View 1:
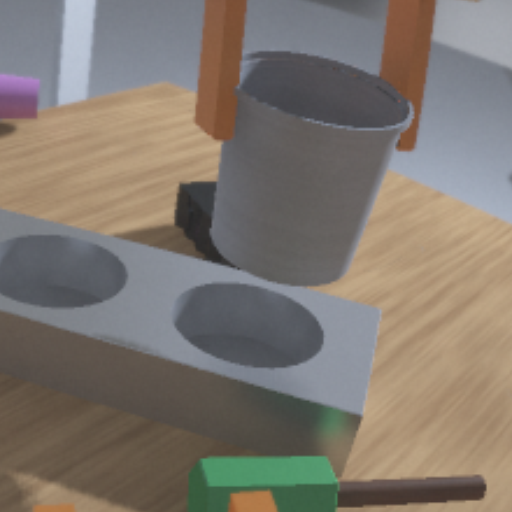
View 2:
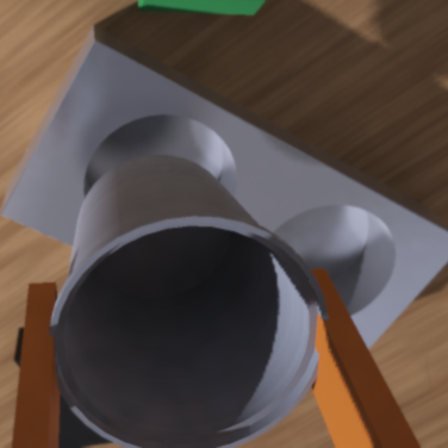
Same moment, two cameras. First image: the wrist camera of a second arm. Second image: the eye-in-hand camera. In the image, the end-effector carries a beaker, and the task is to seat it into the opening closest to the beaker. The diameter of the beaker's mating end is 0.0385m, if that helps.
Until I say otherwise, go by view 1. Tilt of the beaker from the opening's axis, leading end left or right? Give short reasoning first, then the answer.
Leading end at [281, 244]
30 mm back along its center line: [306, 143]
If it were straight, that would be at [303, 138]
The difference has a component of 4.1 px right
At about 3.98 px/mm, that's 4.1 / 3.98 = 1.0 mm
Its tail end leans asin(1.0 / 30) = 2° that way, so its leading end points left
=> left
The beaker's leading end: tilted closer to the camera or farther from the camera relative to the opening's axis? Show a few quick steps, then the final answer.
If it were straight, the beaker would be seen about 65° from end-on
It's seen about 60° from end-on
Its tail end leans 65 - 60 = 5° closer to the camera, so its leading end points farther from the camera
=> farther
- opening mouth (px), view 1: [248, 322]
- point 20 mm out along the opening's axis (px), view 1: [261, 259]
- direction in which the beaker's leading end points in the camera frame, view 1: [-0.07, 0.78, 0.62]
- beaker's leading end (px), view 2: [156, 230]
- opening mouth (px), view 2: [160, 187]
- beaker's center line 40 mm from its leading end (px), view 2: [183, 325]
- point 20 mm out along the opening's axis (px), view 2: [170, 222]
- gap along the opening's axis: 25.4 mm
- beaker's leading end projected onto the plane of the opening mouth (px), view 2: [145, 184]
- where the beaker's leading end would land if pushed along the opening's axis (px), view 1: [263, 324]
